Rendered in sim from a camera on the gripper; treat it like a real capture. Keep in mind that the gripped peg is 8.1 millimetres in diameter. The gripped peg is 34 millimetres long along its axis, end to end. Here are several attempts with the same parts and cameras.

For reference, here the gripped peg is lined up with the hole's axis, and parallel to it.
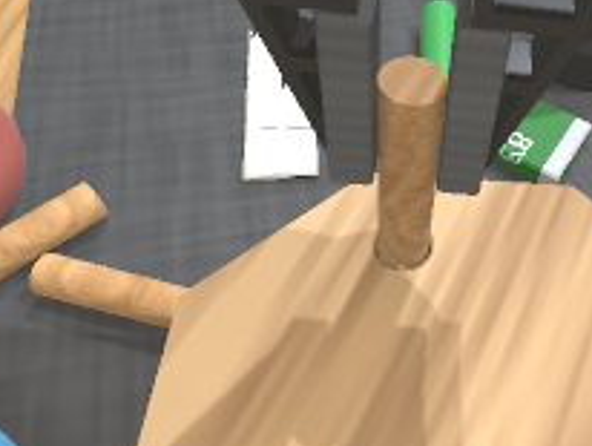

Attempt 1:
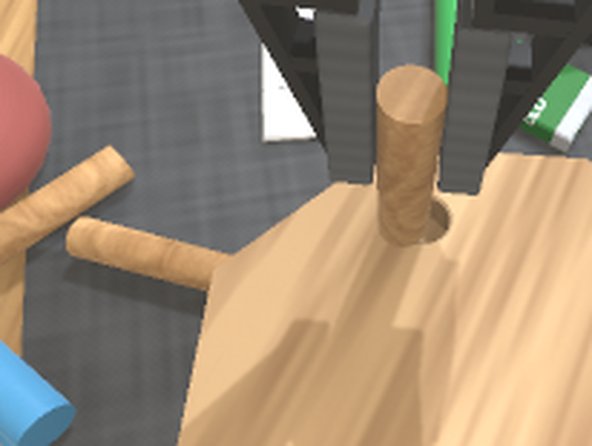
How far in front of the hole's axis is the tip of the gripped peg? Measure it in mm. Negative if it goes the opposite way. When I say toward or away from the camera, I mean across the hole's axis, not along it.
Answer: 2.5

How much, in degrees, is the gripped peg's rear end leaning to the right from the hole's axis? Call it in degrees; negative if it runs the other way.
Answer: 1
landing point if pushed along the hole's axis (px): (402, 230)

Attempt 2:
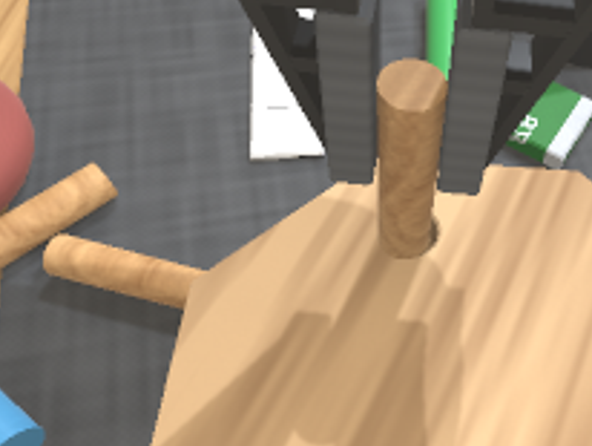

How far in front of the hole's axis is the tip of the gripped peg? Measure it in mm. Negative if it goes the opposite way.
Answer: 1.5

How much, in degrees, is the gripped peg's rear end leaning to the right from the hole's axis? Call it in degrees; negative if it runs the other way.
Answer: 0
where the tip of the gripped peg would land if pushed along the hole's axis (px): (403, 237)

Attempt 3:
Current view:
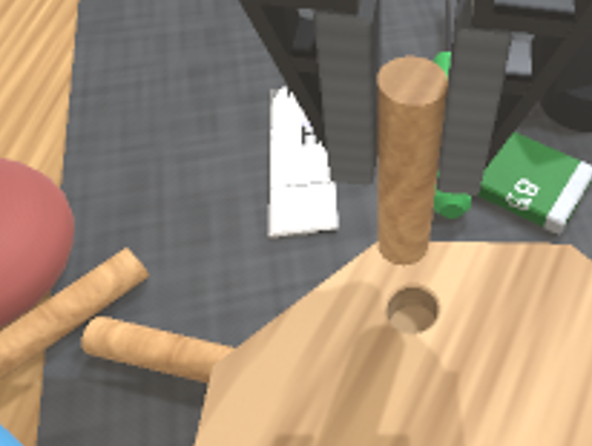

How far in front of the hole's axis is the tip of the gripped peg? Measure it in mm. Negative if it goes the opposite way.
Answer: -4.1

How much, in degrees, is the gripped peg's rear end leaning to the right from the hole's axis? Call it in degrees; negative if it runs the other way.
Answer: 4
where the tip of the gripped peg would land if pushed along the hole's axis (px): (405, 288)

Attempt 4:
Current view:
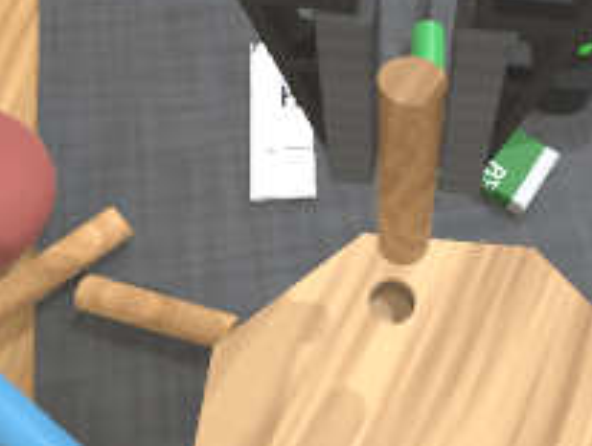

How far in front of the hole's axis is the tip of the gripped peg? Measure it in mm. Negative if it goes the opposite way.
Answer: -0.3

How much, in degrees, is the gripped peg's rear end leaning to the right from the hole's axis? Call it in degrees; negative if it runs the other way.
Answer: -4
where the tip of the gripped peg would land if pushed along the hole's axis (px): (392, 299)

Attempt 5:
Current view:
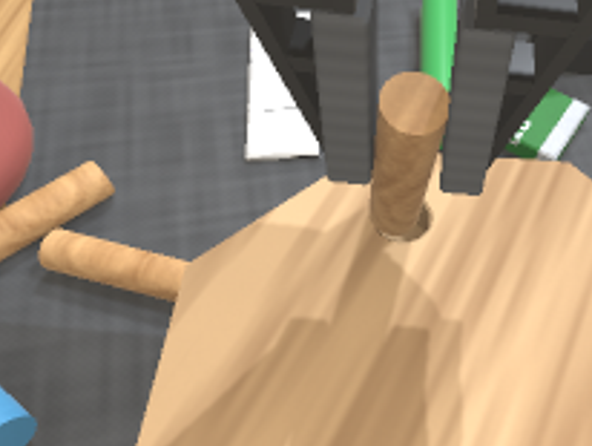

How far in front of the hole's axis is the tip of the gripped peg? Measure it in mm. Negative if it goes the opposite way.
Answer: -0.1

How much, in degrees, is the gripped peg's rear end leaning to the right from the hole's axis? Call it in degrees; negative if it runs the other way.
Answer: 3
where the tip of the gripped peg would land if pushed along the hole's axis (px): (394, 216)

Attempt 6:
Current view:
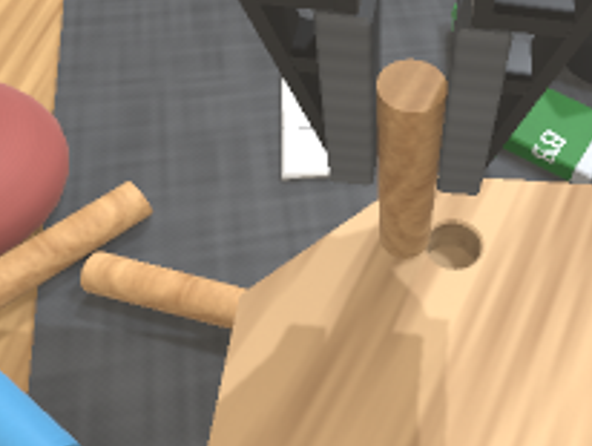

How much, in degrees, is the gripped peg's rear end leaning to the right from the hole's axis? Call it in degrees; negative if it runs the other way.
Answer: 0
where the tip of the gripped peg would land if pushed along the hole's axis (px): (404, 240)

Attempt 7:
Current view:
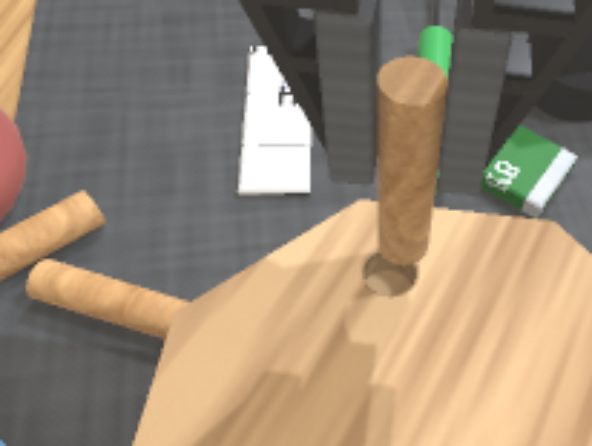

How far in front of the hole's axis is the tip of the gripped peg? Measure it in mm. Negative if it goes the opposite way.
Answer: -0.8

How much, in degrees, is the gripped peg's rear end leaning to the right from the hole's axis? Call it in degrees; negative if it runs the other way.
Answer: -3
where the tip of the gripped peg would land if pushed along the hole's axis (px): (399, 268)
